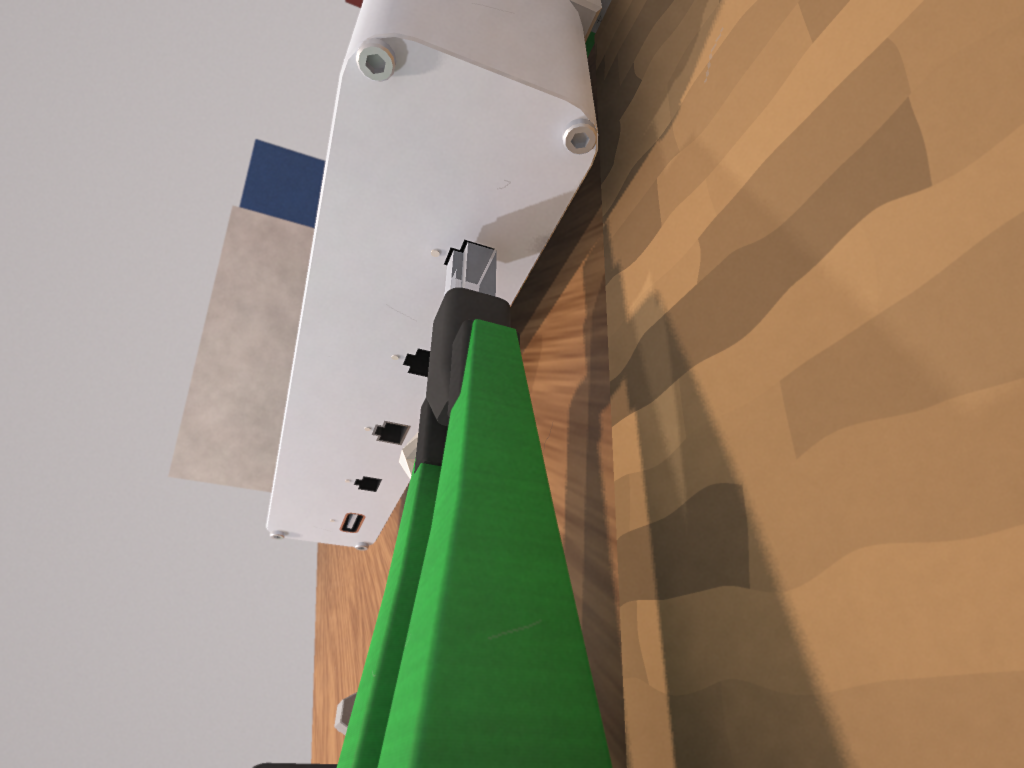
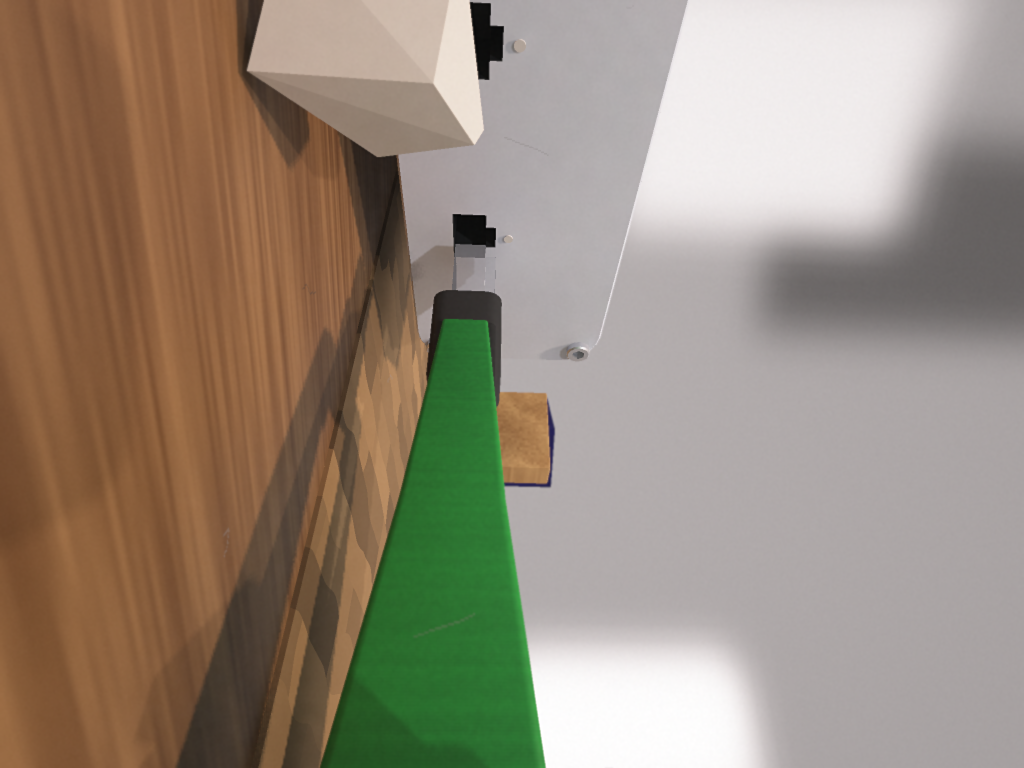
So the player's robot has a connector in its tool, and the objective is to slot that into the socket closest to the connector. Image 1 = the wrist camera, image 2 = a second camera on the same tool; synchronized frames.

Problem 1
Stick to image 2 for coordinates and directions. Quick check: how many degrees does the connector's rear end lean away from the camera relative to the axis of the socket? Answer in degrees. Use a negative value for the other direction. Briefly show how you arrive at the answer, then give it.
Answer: If it were straight, the connector would be seen about 43° from end-on
It's seen about 43° from end-on
Its rear end leans 43 - 43 = 0°
Answer: 0
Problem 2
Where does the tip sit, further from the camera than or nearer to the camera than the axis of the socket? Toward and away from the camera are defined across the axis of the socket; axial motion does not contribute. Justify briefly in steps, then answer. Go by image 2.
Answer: Image 2: tip at (470, 263), socket at (469, 236)
Image 1: tip at (473, 264), socket at (471, 262)
Let g be the gap along the axis, d the offset away from image 2's camera, and s the offset to the right in image 2
s ≈ 0.6 mm
In image 2 it looks 5.8 mm out along the axis: 0.66 g + 0.76 d = 5.8
In image 1 it looks 0.2 mm out along the axis: 0.69 g - 0.69 d - 0.24 s = 0.2
Solving: g = 4.4 mm, d = 3.9 mm
Answer: further
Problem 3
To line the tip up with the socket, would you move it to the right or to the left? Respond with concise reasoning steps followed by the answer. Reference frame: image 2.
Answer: Tip at (470, 263), socket at (469, 236)
Gap along the axis ≈ 4.5 mm
Pushed straight in, it lands at (471, 250)
Its miss has a component of 2.9 px to the right
Scale that way ≈ 4.44 px/mm
Offset = 2.9 / 4.44 = 0.7 mm
Answer: left
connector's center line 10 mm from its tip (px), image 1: (472, 296)
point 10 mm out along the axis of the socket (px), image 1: (469, 294)
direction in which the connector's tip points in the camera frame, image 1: [0.00, -0.81, 0.58]
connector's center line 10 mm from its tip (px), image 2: (469, 296)
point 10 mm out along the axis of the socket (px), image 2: (467, 268)
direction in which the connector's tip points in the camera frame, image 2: [0.00, -0.81, 0.58]
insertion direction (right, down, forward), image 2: [0.00, -0.81, 0.58]
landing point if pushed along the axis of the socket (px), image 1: (474, 250)
